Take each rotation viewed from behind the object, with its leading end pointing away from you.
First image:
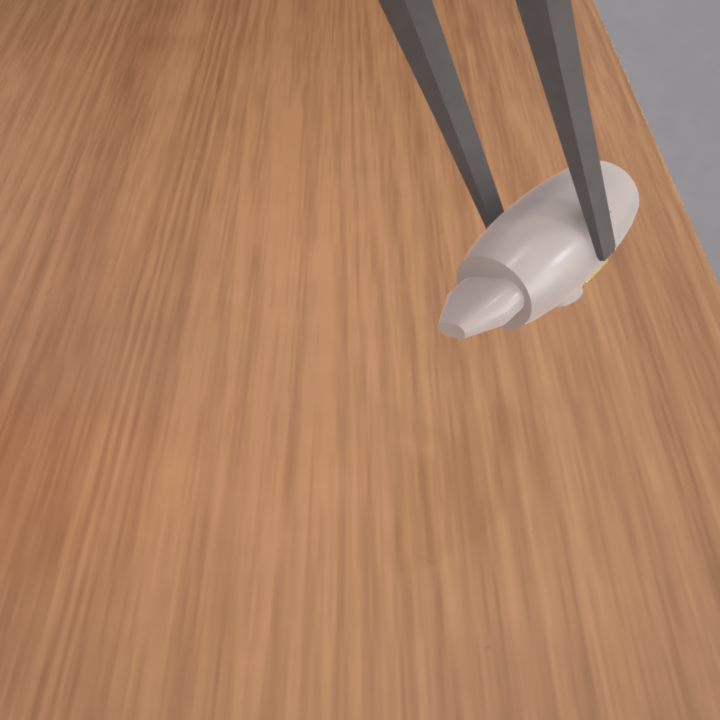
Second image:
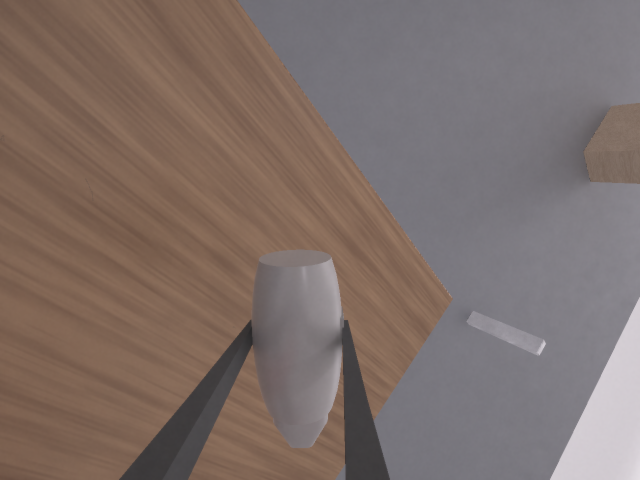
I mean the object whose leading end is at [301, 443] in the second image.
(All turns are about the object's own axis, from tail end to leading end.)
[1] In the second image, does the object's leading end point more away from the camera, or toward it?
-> away

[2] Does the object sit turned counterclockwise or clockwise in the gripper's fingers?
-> counterclockwise
